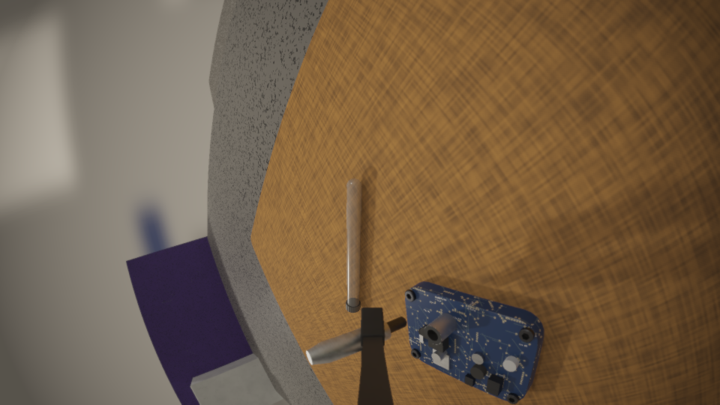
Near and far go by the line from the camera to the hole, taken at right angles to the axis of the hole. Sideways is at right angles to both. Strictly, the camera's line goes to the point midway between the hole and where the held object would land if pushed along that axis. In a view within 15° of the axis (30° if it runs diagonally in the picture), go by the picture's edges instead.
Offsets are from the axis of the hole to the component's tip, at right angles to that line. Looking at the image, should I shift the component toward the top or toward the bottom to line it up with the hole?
Shift it toward the bottom of the image.

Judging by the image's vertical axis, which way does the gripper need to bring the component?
Down

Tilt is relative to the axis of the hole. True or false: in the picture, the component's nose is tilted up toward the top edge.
False

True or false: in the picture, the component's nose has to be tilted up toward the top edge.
True

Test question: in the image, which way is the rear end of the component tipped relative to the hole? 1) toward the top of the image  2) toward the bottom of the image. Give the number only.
1

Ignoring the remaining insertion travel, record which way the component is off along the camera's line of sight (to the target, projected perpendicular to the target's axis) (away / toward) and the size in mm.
Away, 6.1 mm

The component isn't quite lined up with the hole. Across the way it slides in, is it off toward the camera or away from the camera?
away

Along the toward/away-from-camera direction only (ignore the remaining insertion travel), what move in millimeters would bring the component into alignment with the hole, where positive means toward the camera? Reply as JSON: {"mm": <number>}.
{"mm": 6.1}

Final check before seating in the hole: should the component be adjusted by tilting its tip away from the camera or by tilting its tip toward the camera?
It should be adjusted by tilting its tip 2° away from the camera.
